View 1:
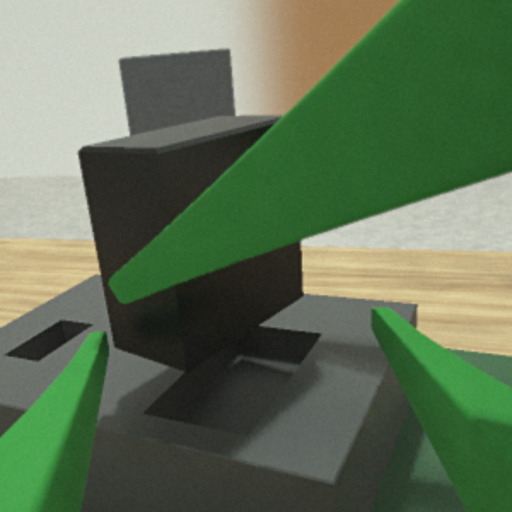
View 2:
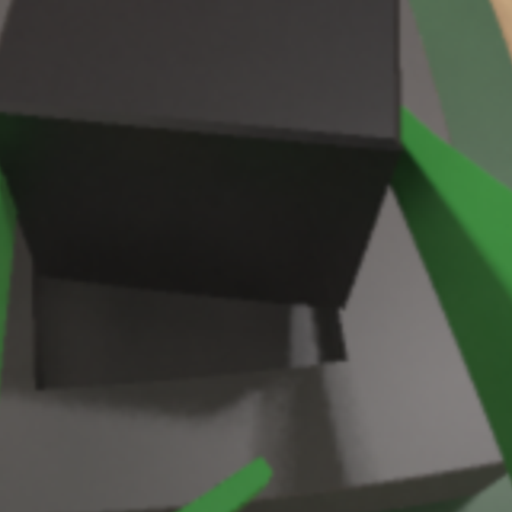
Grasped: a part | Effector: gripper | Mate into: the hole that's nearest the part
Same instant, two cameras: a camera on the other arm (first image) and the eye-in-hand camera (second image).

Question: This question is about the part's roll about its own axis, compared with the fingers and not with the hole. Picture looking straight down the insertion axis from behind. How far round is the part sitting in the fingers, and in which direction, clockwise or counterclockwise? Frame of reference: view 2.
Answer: 13° clockwise
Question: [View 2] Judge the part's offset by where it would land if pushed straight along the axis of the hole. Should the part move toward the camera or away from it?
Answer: toward
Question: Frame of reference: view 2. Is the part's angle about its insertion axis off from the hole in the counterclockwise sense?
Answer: No.
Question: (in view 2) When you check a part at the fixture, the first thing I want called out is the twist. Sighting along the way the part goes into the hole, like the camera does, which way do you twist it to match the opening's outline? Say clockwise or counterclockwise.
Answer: counterclockwise
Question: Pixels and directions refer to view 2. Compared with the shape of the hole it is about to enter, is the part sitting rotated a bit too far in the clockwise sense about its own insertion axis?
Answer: Yes
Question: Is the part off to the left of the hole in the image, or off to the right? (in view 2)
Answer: It's off to the right.
